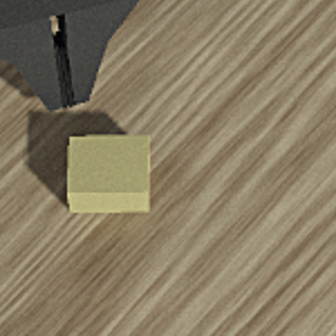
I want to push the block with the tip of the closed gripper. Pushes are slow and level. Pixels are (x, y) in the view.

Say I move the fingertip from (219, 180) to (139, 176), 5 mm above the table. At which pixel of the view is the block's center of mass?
(109, 174)

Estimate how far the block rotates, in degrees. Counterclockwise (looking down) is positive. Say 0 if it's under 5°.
0
